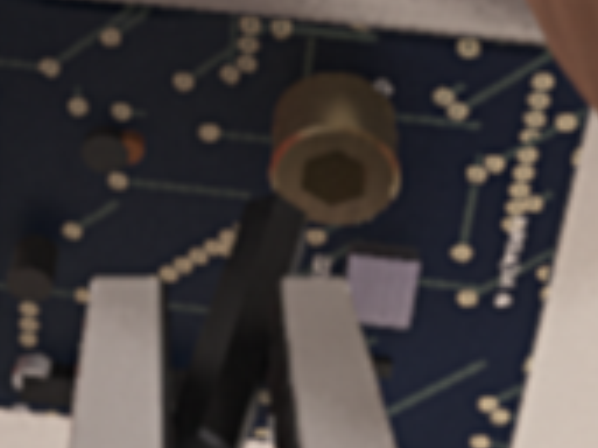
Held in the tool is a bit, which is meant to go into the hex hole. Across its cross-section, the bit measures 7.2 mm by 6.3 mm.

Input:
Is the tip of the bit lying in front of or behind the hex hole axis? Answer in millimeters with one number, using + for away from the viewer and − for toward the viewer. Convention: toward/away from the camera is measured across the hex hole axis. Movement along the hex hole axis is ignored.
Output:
-3.0
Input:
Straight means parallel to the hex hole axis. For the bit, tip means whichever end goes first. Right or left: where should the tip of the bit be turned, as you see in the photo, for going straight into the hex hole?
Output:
left
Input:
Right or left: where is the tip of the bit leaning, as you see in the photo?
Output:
right
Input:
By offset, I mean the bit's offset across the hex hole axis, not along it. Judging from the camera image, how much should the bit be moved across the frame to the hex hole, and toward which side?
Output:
5.9 mm toward the right
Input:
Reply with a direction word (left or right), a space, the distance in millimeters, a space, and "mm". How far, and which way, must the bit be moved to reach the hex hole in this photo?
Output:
right 5.9 mm
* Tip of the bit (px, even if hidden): x=277, y=218
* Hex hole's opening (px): x=334, y=178
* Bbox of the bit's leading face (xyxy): [250, 195, 303, 241]
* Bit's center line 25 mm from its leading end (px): x=218, y=400
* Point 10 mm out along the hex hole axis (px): x=334, y=242
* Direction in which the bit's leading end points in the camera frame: [0.28, -0.44, 0.85]
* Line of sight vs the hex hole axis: 40 degrees
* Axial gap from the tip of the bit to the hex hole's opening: 10.2 mm
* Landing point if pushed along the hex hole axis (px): x=279, y=153
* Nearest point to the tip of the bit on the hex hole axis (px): x=334, y=243
